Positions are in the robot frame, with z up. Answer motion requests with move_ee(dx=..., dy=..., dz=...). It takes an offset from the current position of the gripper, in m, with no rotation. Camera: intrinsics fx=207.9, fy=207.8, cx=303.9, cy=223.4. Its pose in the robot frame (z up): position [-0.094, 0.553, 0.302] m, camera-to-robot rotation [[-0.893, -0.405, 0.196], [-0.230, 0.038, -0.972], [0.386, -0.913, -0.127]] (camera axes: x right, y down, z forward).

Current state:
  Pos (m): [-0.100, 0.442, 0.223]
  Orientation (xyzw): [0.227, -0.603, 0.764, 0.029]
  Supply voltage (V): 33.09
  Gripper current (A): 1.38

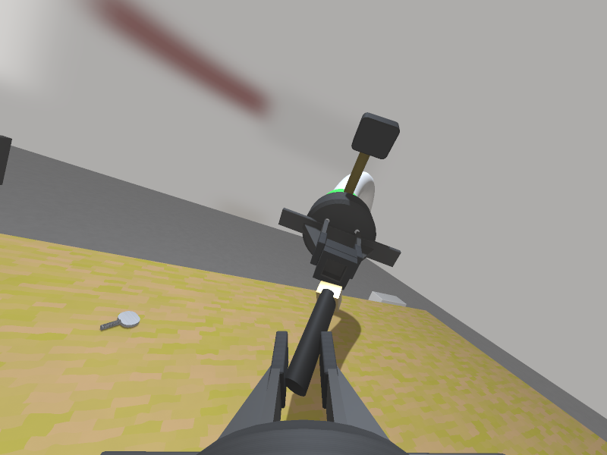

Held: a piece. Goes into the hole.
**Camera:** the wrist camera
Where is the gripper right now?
[-0.100, 0.442, 0.223]
